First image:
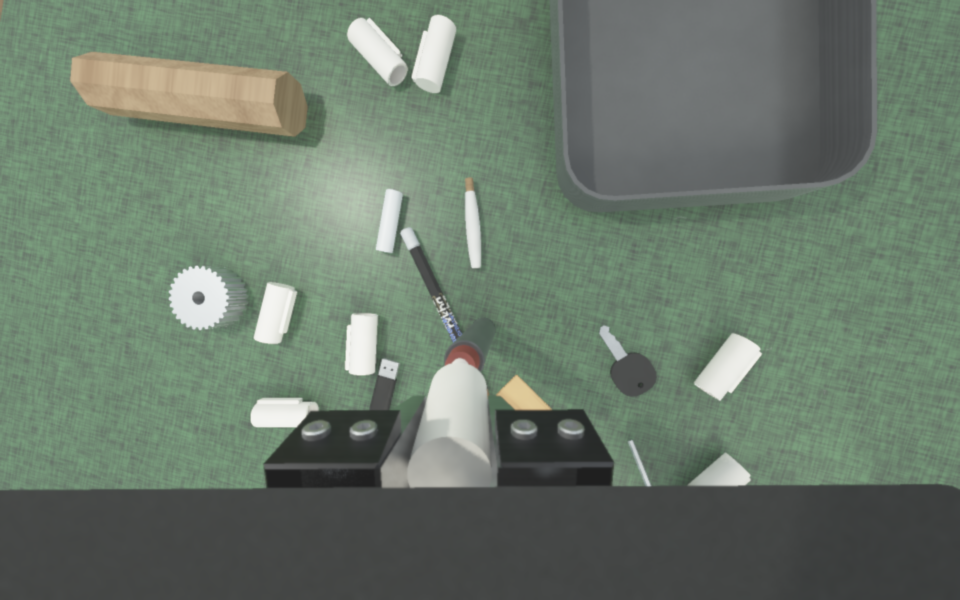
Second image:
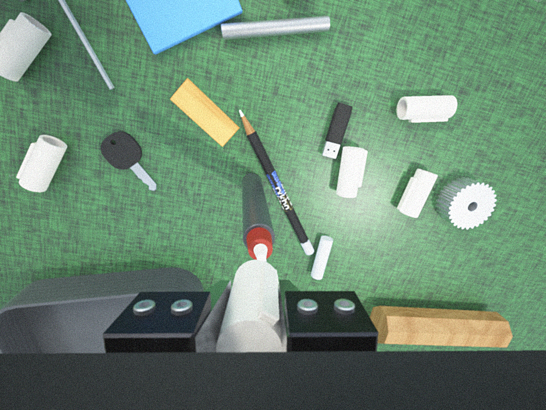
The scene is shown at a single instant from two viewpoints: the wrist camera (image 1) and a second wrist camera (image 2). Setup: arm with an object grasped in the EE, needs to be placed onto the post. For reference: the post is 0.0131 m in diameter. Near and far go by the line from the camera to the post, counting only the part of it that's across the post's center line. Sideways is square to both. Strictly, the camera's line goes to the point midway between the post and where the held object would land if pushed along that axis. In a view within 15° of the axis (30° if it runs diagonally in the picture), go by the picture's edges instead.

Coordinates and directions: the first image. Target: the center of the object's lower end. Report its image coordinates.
x=458, y=388

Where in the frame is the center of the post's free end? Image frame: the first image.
x=457, y=371

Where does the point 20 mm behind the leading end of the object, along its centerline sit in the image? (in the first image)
x=455, y=422

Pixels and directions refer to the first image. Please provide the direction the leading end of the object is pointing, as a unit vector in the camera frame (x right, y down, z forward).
[-0.01, -0.20, 0.98]

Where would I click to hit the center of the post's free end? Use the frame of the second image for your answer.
x=261, y=258

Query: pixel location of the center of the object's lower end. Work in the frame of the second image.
x=256, y=279

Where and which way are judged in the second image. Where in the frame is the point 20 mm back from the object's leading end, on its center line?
x=253, y=307

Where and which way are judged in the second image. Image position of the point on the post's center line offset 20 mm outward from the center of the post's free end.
x=264, y=284

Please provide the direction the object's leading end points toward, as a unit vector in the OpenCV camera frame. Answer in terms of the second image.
[-0.01, -0.20, 0.98]

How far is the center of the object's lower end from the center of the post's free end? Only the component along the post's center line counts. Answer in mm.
18 mm

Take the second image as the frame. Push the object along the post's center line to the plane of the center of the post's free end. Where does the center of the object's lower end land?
x=254, y=256

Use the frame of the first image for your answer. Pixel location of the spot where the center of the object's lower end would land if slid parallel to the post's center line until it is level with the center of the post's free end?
x=465, y=374

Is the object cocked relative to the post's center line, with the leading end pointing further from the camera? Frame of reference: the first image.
No

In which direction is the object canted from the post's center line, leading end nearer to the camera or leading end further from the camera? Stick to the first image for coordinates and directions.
Nearer

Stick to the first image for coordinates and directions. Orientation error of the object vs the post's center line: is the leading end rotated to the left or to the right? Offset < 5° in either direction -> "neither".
Left

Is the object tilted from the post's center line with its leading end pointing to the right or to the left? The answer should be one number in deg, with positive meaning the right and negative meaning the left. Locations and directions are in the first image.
-9
